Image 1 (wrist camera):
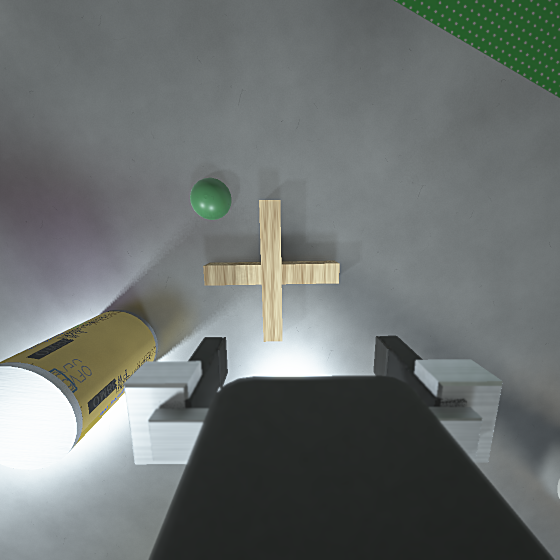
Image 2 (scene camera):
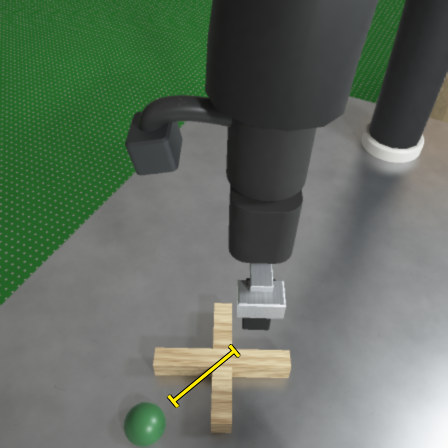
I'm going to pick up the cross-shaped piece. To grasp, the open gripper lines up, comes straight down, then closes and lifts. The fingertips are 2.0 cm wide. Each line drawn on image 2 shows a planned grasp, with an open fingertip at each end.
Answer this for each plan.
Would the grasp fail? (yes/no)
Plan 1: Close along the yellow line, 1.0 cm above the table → yes
